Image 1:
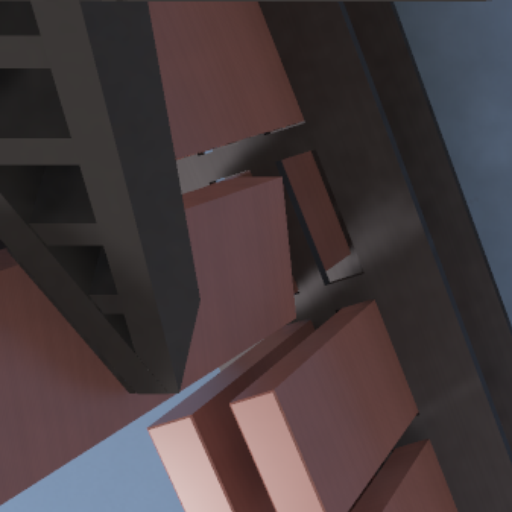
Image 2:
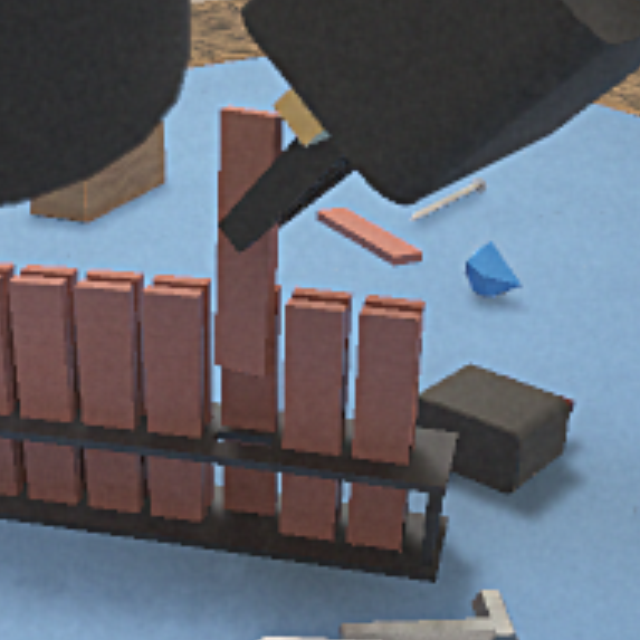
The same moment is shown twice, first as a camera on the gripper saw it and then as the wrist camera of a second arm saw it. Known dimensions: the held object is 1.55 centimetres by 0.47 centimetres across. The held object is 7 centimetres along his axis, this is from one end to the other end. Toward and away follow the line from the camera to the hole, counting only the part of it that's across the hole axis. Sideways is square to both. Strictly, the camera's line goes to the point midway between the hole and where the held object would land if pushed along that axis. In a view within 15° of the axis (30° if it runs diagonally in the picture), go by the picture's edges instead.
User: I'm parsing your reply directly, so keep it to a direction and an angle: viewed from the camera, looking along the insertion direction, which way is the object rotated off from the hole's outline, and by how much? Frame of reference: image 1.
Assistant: clockwise 16.6°
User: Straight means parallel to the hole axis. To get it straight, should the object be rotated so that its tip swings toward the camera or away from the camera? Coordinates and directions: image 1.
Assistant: Away from the camera
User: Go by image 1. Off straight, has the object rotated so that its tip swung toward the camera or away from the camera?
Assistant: Toward the camera
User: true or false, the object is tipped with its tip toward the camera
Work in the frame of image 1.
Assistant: true
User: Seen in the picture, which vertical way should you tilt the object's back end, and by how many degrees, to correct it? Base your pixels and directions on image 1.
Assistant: Down, 1.7°
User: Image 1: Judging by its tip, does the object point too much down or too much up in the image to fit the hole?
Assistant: down
